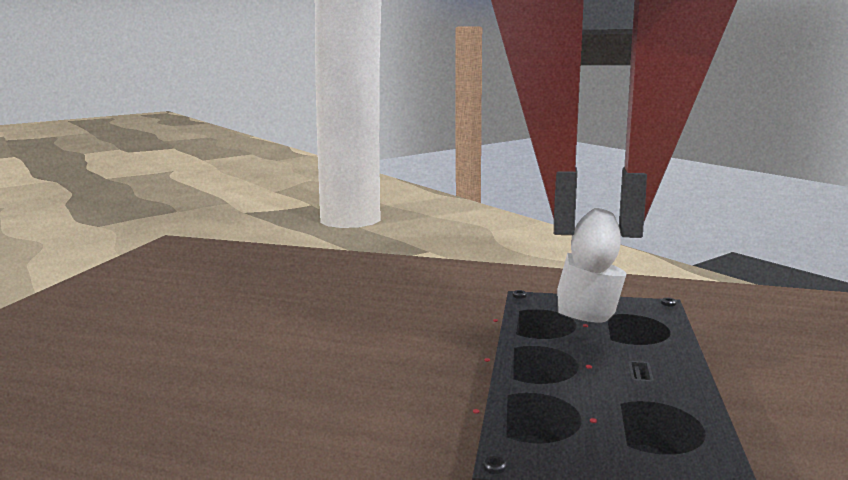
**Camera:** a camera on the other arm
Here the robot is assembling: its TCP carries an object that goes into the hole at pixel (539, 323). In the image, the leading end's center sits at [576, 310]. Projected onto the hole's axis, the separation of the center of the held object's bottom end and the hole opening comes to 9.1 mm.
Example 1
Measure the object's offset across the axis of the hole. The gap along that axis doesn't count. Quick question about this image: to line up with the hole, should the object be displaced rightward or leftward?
It should be displaced leftward.

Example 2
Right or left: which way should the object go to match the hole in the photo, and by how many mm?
Left, 14.0 mm

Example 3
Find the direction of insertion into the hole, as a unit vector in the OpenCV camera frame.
[0.02, 0.96, 0.29]

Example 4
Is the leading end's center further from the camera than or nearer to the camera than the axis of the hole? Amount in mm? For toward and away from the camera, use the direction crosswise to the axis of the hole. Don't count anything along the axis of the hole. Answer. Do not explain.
5.9 mm nearer

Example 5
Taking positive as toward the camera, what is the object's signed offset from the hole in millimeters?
+5.9 mm

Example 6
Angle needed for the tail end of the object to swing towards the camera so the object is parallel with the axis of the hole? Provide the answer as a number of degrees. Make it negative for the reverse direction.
7

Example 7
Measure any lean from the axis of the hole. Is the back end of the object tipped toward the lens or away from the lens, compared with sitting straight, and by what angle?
Away from the lens, 7°

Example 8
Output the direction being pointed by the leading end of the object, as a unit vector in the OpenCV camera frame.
[-0.22, 0.95, 0.21]

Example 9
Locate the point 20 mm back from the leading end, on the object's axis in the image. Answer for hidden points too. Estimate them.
[589, 261]

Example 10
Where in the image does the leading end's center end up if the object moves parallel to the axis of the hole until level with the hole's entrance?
[574, 331]

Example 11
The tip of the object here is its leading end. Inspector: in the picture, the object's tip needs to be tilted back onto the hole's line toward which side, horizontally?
Right

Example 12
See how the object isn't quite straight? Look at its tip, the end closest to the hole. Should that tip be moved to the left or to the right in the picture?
Right

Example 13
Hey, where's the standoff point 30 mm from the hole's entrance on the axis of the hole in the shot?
[541, 252]

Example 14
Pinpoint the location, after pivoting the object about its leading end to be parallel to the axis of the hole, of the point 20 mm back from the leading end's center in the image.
[578, 261]
